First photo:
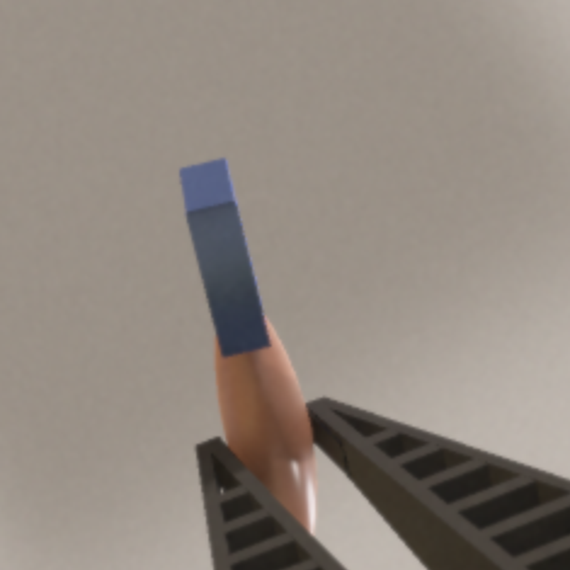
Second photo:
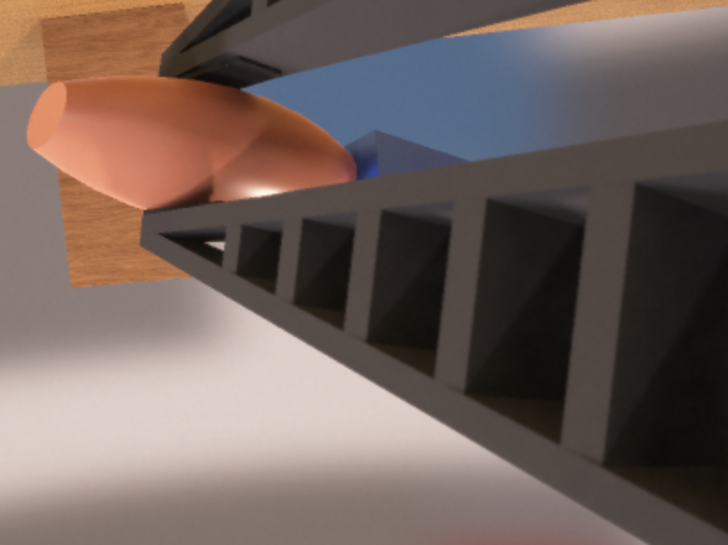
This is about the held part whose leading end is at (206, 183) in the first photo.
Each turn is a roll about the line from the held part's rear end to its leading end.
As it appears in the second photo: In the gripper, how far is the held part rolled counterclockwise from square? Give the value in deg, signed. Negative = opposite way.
+16
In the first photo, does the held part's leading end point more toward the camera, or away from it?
Toward
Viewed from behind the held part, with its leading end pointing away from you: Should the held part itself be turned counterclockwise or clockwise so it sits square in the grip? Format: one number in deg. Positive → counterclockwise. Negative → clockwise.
-16
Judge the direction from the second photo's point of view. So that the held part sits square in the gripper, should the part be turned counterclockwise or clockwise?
Clockwise
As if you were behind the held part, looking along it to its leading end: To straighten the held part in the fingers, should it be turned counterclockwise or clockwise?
Clockwise
